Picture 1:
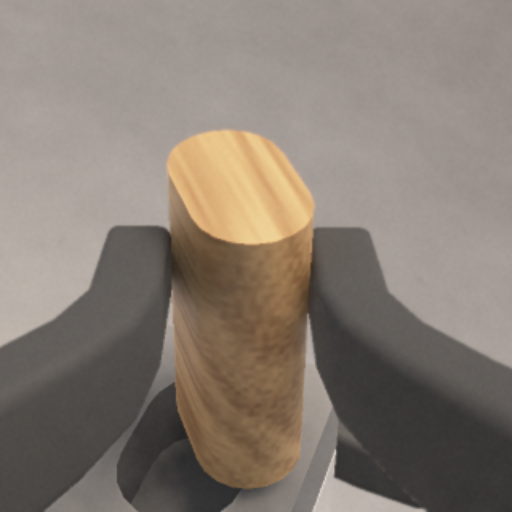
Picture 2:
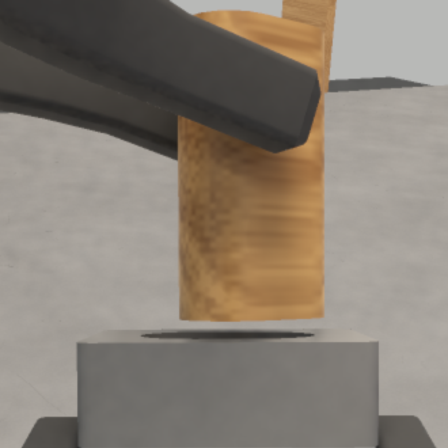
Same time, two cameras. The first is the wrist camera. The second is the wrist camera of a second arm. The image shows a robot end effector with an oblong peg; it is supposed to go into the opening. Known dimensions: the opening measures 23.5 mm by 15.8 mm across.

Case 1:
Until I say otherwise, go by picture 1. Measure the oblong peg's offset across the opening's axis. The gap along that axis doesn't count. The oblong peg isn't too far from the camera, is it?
Yes, it is.
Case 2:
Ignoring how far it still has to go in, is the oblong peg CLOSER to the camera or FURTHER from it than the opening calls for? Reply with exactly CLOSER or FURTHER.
FURTHER
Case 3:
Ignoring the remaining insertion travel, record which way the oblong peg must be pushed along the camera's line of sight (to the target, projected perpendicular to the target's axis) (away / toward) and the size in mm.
Toward, 1.4 mm
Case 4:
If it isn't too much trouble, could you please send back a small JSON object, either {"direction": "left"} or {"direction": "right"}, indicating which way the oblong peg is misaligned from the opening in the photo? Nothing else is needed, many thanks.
{"direction": "right"}
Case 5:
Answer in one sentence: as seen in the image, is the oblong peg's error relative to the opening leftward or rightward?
Its error is rightward.
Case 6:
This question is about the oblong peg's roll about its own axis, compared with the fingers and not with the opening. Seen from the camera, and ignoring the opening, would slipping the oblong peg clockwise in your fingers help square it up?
Yes
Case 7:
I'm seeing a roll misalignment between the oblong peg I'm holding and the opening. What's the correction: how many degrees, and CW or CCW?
40° CW
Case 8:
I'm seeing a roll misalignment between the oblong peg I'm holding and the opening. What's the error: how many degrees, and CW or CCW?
40° CCW
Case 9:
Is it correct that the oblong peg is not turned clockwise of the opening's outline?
Yes
